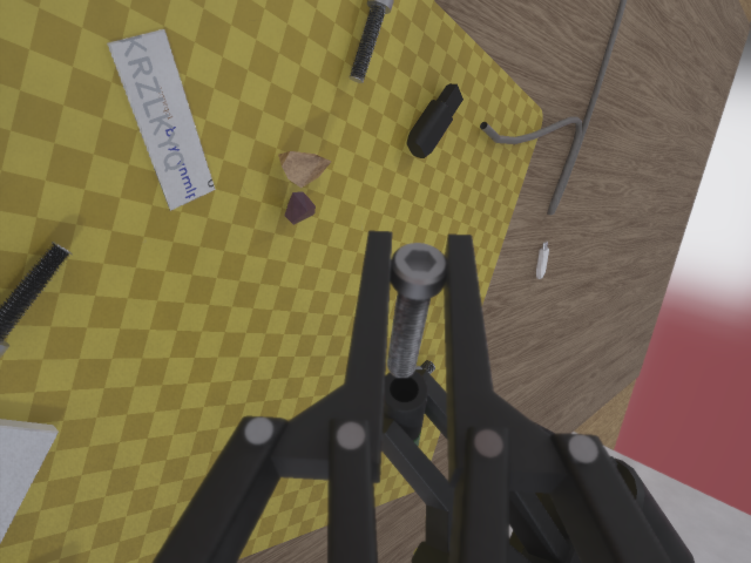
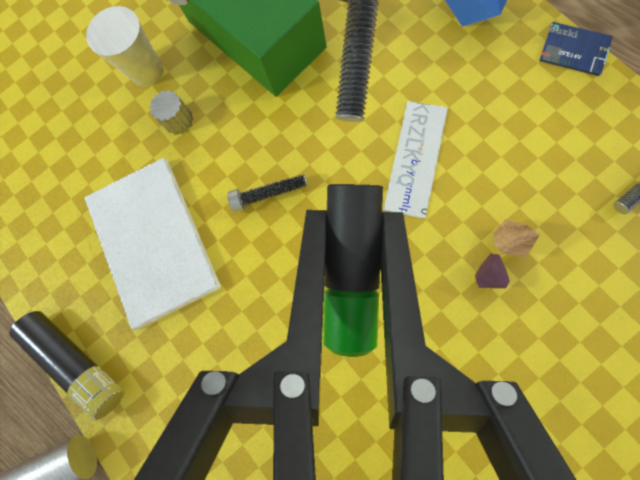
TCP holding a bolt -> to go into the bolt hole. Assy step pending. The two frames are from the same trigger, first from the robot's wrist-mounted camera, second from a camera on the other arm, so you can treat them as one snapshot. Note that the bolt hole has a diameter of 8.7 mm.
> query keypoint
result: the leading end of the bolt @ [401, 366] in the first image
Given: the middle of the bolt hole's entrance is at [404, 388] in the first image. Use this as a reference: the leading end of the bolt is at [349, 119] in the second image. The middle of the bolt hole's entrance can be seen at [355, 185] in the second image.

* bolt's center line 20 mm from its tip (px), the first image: [409, 322]
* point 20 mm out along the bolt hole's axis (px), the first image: [407, 356]
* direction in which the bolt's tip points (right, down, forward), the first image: [-0.06, 0.65, 0.75]
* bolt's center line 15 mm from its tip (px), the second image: [356, 59]
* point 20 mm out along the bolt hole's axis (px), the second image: [357, 106]
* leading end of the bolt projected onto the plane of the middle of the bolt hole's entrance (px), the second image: [347, 185]
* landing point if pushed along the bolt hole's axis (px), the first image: [398, 392]
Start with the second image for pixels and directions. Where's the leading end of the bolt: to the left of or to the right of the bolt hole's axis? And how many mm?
2.0 mm left
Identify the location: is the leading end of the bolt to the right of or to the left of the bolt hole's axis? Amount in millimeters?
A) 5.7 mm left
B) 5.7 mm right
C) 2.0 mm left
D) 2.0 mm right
C
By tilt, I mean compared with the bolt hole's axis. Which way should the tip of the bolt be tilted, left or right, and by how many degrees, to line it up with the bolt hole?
Right, 5 degrees
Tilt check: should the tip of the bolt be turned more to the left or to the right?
right
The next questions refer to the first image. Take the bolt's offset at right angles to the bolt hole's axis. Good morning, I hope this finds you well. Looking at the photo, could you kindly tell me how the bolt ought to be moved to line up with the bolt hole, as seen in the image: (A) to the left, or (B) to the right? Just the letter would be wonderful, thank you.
B
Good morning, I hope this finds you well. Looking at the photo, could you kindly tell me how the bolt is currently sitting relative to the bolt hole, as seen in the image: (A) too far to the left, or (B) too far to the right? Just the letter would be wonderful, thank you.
A
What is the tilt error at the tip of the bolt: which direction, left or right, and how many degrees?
Left, 3°
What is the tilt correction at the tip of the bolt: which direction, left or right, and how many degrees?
Right, 3°
